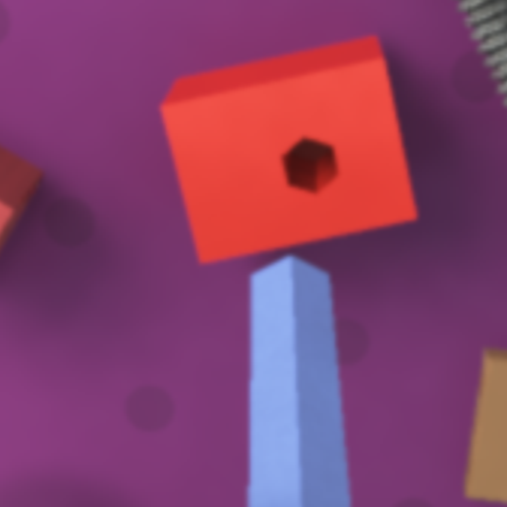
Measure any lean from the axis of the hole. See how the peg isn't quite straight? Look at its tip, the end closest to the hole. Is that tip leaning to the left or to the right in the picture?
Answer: Left
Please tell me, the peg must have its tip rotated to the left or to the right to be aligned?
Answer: To the right.
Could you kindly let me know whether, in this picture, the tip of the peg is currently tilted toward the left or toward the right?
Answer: The tip is tilted toward the left.
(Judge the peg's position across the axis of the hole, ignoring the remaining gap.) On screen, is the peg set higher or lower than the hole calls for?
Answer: higher
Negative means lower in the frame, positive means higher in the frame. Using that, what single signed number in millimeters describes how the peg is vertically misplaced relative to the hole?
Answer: +7 mm
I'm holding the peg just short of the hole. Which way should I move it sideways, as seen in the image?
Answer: Right.
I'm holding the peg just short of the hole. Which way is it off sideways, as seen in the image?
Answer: Left.
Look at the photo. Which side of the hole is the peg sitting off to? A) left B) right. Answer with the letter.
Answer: A
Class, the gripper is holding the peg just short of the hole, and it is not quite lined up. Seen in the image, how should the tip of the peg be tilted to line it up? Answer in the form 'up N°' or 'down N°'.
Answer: down 11°
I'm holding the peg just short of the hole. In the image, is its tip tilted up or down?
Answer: Up
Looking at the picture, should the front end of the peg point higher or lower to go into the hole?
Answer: lower
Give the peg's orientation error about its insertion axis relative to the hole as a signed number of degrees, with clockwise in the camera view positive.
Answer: 13°
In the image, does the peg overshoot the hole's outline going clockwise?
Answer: Yes.
